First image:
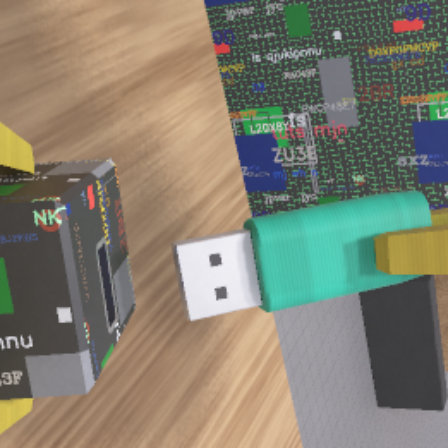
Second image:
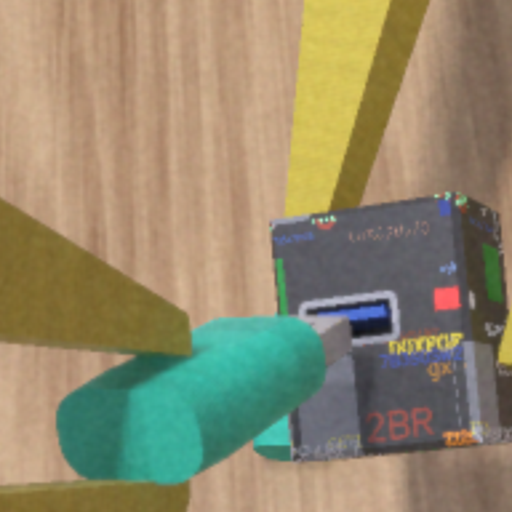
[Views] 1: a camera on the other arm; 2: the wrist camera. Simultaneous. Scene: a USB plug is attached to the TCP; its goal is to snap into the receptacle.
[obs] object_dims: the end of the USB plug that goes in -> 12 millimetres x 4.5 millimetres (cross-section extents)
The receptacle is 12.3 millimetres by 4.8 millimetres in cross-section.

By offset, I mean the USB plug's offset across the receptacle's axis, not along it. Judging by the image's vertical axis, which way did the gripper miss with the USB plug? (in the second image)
Down

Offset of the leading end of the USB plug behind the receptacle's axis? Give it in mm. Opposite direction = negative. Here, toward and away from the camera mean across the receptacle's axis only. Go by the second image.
0

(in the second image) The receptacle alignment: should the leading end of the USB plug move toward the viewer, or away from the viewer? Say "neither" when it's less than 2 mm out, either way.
neither

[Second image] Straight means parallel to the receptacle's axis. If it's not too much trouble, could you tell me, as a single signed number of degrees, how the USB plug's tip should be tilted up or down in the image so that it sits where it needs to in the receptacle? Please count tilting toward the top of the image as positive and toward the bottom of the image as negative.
-16°

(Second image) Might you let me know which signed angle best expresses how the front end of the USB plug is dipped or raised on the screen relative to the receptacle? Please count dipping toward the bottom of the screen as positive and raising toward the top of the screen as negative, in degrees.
-16°

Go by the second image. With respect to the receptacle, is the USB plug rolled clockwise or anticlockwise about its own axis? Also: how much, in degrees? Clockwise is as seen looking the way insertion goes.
7 degrees clockwise

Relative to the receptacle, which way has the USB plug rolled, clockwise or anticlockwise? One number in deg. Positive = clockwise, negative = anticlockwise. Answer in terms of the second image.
7

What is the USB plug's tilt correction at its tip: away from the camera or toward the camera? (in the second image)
The tip needs 7° toward the camera.

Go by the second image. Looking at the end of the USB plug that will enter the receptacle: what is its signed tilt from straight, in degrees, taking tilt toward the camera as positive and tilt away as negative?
-7°

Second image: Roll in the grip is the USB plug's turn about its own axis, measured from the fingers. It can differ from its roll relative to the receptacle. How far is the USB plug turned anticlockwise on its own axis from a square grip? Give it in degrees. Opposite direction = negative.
1
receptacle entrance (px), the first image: (106, 285)
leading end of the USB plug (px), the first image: (179, 281)
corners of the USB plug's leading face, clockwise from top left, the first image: (170, 242), (174, 245), (189, 321), (184, 316)
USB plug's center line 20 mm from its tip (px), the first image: (301, 256)
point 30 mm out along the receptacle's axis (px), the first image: (304, 271)
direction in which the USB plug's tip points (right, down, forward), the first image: [-0.94, 0.20, -0.27]
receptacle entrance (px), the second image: (349, 321)
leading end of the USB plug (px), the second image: (305, 333)
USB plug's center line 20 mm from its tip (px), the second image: (232, 375)
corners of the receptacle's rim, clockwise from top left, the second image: (304, 308), (390, 297), (393, 333), (308, 344)
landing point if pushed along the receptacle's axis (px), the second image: (343, 339)
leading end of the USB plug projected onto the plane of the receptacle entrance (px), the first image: (111, 286)
